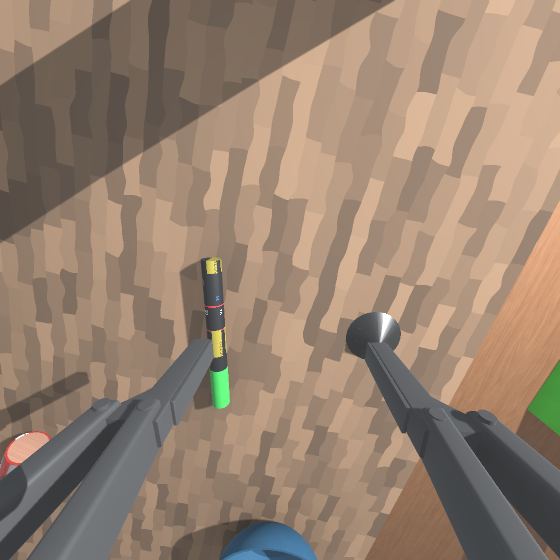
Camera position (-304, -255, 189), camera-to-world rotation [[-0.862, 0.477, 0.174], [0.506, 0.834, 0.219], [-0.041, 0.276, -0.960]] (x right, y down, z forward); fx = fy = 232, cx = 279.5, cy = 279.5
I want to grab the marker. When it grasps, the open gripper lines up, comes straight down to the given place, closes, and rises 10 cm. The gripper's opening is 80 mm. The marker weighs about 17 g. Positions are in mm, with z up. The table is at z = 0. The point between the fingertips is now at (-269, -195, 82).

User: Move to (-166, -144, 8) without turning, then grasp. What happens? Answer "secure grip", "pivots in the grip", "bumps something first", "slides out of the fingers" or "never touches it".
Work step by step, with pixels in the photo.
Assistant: Open fingertips: (181, 392) and (264, 395)
Their height above the table: 8 mm
Way in: clear.
The fingers overlap it by 8 mm from their tips.
Width at the pads: 15 mm
Once gripped, the pads press on it about 5° from head-on.
Weight: about 17 g
Center of mass: (216, 337), 60 mm horizontally from the middle of where it's gripped
The pads can hold that.
Answer: secure grip
